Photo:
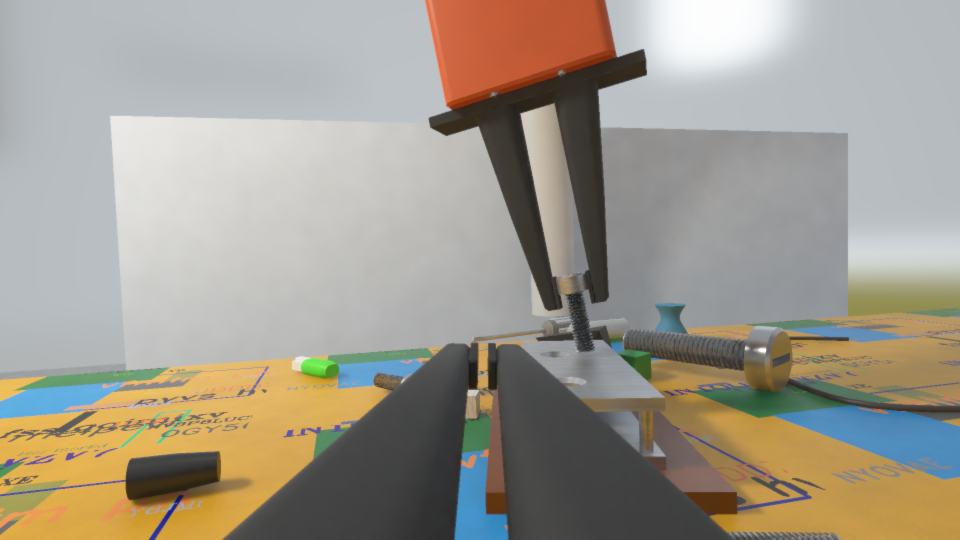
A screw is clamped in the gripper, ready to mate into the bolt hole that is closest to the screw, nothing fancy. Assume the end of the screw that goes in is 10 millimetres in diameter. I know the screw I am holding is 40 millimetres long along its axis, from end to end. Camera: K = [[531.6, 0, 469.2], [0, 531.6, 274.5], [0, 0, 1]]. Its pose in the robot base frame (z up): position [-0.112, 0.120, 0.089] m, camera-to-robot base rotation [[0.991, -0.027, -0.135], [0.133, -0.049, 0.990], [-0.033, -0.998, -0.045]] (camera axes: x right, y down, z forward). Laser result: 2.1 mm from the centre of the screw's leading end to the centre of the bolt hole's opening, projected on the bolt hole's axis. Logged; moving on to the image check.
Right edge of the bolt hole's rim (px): (565, 354)

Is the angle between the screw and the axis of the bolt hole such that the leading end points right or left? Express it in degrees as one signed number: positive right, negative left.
10

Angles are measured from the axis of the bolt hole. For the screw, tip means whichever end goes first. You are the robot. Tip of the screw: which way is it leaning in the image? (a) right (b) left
a
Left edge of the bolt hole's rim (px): (543, 354)
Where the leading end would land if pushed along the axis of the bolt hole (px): (586, 355)
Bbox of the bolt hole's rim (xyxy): [543, 352, 565, 356]

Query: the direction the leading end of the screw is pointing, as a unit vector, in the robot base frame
[0.17, -0.03, -0.98]
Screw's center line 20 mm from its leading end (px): (578, 312)
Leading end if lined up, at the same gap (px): (554, 350)
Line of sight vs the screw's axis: 80°
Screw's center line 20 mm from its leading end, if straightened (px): (585, 312)

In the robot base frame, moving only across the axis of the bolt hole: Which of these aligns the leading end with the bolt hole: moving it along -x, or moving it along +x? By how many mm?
-x, 15.7 mm
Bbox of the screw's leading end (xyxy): [576, 349, 595, 353]
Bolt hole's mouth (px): (554, 354)

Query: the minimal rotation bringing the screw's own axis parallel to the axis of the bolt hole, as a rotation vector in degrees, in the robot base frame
[2, 10, 0]

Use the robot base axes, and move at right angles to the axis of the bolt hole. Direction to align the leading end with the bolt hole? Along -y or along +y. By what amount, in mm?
Can't tell exactly from this view: somewhere between 3.0 mm -y and 9.0 mm +y. A closer look or another angle would help.
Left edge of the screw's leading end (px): (576, 352)
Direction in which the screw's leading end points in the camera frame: [0.20, 0.98, -0.01]

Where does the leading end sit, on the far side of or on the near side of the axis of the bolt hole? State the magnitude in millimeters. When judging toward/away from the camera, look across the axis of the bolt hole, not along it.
Hard to tell from this view: probably between 12.0 mm to the near side and 1.0 mm to the near side. I'd look again from closer, or from another side.
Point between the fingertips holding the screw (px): (577, 305)
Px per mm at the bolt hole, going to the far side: 0.4
